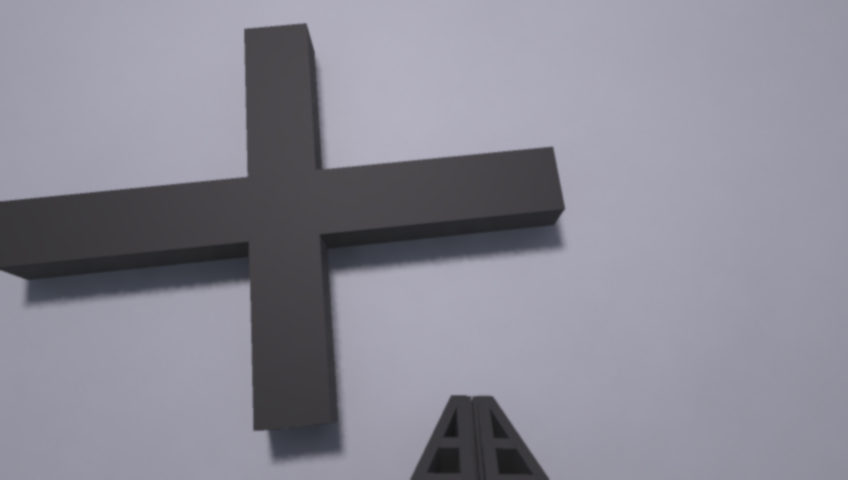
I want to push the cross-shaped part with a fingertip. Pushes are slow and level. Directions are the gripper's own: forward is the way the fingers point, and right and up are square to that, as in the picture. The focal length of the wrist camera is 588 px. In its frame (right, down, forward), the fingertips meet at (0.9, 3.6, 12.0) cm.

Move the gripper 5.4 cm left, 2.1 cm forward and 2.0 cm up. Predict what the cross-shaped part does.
It slides, and turns clockwise by about 30° (seen from above).

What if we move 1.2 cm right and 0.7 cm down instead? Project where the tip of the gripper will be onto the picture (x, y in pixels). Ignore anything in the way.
(526, 442)

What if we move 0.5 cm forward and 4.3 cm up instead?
(481, 221)

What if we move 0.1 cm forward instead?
(470, 413)
